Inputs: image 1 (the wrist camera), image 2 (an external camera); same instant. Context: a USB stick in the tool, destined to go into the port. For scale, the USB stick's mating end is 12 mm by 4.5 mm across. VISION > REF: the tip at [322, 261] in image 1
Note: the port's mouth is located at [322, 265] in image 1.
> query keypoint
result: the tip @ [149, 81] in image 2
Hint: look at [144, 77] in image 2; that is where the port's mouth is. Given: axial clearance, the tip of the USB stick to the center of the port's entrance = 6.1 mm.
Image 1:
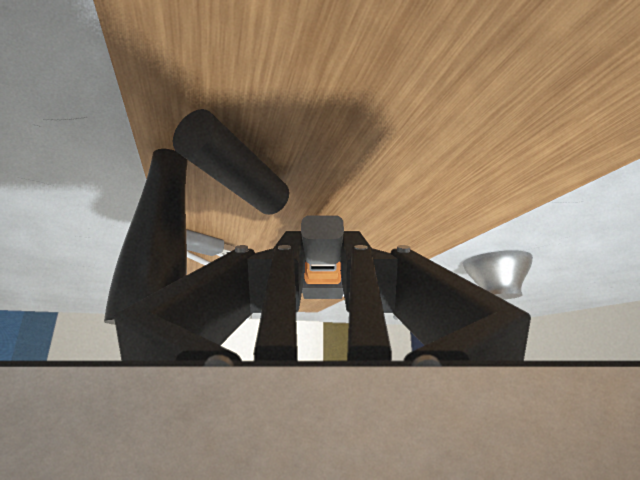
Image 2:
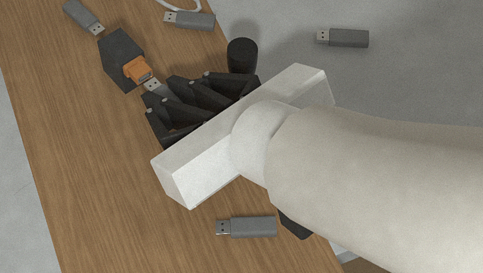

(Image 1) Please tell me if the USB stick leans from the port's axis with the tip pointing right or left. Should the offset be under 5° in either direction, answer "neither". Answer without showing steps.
neither
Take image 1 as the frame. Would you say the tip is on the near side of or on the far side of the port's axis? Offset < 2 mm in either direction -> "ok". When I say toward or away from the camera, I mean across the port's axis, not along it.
ok
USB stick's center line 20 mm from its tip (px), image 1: [322, 249]
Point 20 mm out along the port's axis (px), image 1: [322, 253]
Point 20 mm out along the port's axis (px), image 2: [158, 92]
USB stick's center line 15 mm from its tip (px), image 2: [159, 92]
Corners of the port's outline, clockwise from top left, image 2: [138, 79], [150, 72], [151, 75], [139, 82]
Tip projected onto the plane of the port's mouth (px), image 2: [144, 77]
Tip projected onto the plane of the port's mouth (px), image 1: [322, 265]
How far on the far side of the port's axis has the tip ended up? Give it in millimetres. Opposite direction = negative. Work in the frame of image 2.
-0.1
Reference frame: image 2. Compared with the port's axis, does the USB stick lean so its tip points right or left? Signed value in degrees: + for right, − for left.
0
